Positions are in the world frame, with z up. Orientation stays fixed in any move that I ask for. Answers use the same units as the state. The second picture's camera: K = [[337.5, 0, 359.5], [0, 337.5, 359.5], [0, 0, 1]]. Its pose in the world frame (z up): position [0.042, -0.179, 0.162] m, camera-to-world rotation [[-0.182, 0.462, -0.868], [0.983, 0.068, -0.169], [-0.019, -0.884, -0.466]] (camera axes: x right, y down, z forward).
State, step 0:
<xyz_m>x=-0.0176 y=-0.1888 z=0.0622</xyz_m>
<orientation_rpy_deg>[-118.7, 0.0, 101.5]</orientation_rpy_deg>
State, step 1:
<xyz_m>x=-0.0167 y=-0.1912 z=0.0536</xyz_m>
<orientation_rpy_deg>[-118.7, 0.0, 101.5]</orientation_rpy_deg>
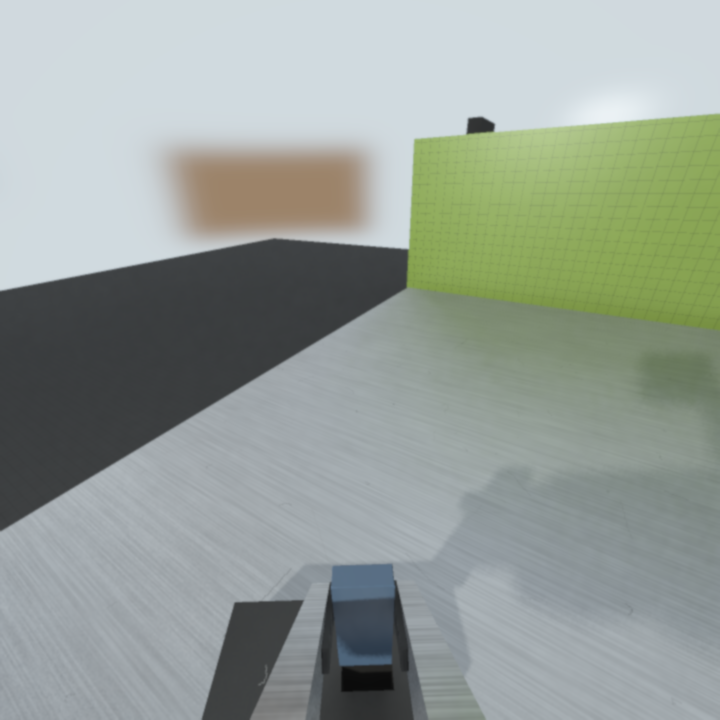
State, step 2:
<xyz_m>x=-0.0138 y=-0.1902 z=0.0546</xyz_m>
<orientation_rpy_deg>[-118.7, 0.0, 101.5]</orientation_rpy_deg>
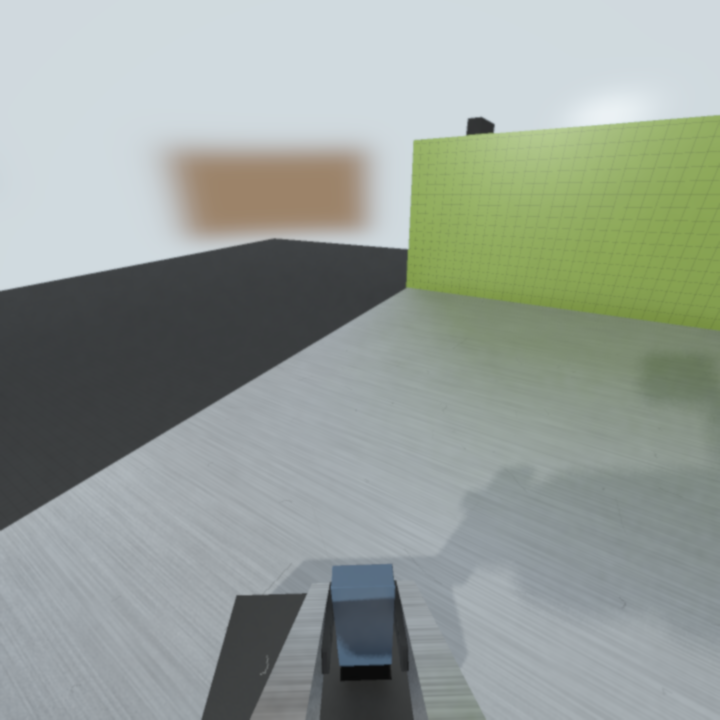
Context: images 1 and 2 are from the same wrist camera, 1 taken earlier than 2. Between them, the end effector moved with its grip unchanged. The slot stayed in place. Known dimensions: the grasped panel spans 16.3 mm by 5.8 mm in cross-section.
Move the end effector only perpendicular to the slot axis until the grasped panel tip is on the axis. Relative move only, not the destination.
x=0.0001 y=0.0000 z=0.0000
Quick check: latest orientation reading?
[-118.7, 0.0, 101.5]
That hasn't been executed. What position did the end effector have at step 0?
x=-0.0176 y=-0.1888 z=0.0622
